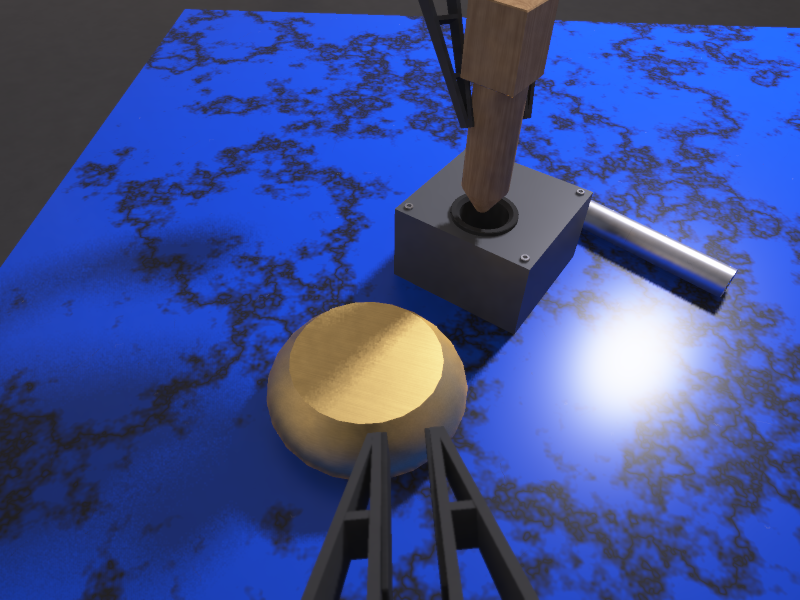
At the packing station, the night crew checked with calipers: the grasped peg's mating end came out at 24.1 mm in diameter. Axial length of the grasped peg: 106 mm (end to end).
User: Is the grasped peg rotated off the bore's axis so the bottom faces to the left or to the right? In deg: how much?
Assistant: 0°
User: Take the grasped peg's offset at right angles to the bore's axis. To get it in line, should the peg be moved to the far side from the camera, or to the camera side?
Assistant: To the far side from the camera, 3.5 mm.
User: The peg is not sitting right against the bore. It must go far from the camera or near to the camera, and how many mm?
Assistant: Far from the camera, by 3.5 mm.
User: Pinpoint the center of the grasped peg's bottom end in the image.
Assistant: [481, 208]
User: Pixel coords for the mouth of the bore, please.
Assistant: [484, 210]
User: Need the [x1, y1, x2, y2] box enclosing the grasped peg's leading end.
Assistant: [475, 204, 488, 212]
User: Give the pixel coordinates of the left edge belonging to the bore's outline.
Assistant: [459, 207]
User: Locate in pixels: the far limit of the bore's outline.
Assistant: [486, 196]
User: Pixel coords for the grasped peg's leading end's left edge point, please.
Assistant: [475, 207]
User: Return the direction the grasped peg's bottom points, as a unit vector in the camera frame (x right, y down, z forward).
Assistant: [-0.03, 0.68, 0.73]
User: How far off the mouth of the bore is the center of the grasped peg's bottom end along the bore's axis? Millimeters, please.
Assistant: 3.9 mm
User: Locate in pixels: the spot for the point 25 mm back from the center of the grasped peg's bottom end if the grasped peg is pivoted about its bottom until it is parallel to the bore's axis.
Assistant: [487, 167]
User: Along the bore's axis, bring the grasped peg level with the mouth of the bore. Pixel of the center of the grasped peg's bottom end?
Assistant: [481, 214]
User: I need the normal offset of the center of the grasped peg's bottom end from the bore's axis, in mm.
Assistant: 3.9
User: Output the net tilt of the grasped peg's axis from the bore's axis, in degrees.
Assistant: 1
